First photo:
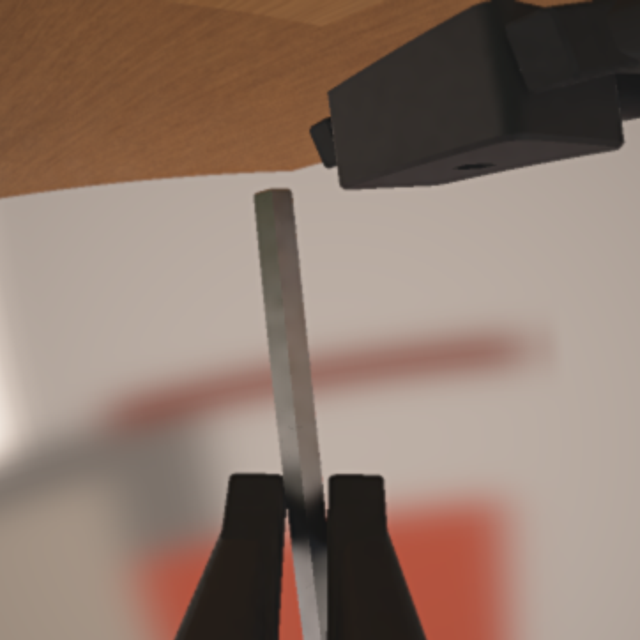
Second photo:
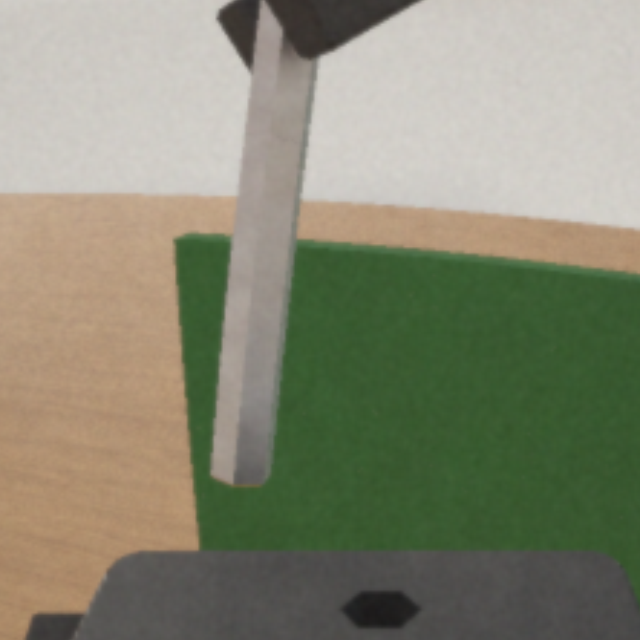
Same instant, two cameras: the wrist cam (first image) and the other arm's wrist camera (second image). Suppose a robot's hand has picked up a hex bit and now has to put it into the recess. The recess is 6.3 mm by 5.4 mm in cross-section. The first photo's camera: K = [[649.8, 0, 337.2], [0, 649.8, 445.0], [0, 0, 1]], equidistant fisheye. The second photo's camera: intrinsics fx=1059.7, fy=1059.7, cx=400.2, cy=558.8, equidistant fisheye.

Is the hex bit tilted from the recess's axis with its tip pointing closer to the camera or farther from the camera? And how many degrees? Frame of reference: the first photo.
9° farther
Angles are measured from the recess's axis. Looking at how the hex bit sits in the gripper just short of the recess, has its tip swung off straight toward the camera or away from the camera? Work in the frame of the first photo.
Its tip has swung 9° away from the camera.
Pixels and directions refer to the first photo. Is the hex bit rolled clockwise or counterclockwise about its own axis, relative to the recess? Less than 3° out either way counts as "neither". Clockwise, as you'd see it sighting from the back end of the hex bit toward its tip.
Counterclockwise
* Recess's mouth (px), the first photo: [474, 166]
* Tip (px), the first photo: [273, 193]
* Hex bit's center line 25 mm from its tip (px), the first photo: [291, 373]
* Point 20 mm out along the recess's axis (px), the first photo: [489, 310]
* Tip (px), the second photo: [240, 478]
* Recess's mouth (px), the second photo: [380, 609]
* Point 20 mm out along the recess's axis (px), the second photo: [378, 350]
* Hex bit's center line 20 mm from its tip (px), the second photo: [261, 270]
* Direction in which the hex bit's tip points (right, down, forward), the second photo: [-0.14, 0.91, 0.38]
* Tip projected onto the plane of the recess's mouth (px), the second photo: [241, 483]
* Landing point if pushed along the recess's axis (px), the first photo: [272, 189]
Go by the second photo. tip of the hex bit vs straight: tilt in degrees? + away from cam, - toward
-4°
